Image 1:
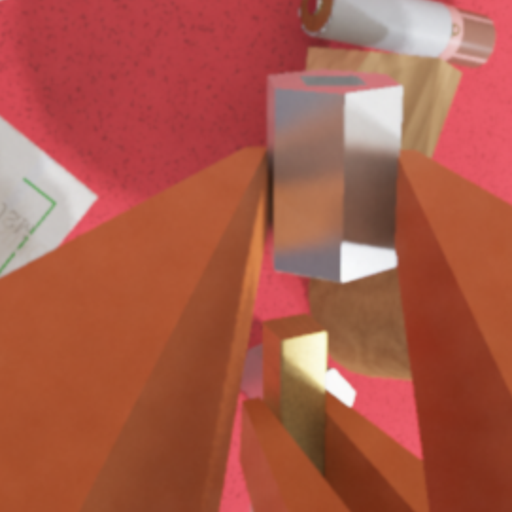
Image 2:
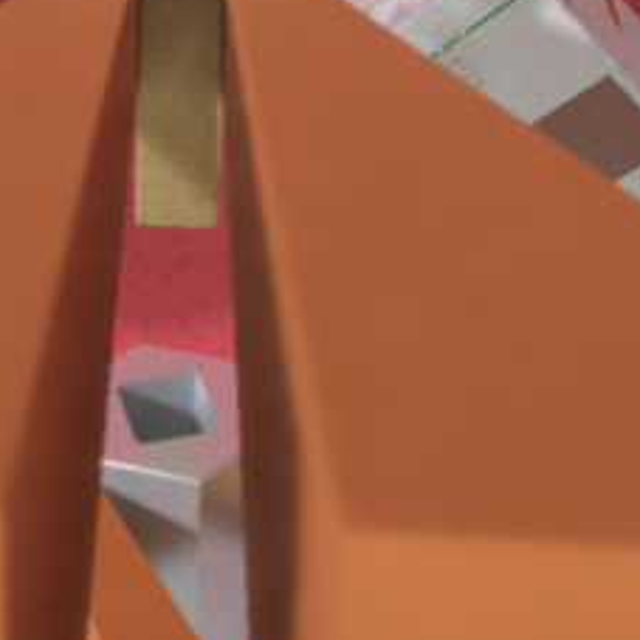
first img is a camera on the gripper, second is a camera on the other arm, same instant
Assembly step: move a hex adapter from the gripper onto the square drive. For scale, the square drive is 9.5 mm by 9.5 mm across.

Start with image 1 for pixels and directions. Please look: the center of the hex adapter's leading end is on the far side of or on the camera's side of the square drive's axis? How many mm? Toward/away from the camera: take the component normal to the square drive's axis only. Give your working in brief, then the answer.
Image 1: leading end at (329, 256), square drive at (294, 326)
Image 2: leading end at (167, 407), square drive at (177, 202)
Let g be the gap along the axis, d the offset away from image 1's camera, and s the offset to the right in image 1
s ≈ 6.2 mm
In image 1 it looks 11.6 mm out along the axis: 0.91 g + 0.42 d - 0.01 s = 11.6
In image 2 it looks 22.4 mm out along the axis: 0.84 g - 0.49 d + 0.24 s = 22.4
Solving: g = 18.2 mm, d = -11.6 mm
=> 11.6 mm to the camera's side
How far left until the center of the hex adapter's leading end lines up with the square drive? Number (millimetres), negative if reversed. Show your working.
Leading end at (329, 256), square drive at (294, 326)
Gap along the axis ≈ 18.2 mm
Pushed straight on, it lands at (328, 355)
Its miss has a component of 34.4 px right
Scale that way ≈ 5.52 px/mm
Offset = 34.4 / 5.52 = 6.2 mm
=> 6.2
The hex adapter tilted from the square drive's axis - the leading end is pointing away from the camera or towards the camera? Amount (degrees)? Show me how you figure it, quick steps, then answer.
Leading end at (329, 256)
30 mm back along its center line: (332, 82)
If it were straight, that would be at (332, 82)
The difference has a component of 0.3 px towards the camera
At about 1.01 px/mm, that's 0.3 / 1.01 = 0.3 mm
Its tail end leans asin(0.3 / 30) = 1° that way, so its leading end points away from the camera
=> 1° away
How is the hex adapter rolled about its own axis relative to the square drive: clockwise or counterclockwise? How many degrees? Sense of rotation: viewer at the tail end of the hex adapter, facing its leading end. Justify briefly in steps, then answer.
Across its leading end, its midline runs from (270, 258) to (387, 254)
Matched to the square drive, that would run from (275, 265) to (381, 248)
So it's rolled about 17° clockwise
=> 17° clockwise
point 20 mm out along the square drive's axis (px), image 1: (294, 224)
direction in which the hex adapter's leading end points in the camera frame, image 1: [-0.01, 0.97, 0.23]
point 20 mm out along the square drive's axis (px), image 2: (174, 344)
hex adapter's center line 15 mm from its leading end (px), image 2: (166, 512)
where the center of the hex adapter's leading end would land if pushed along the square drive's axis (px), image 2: (170, 270)
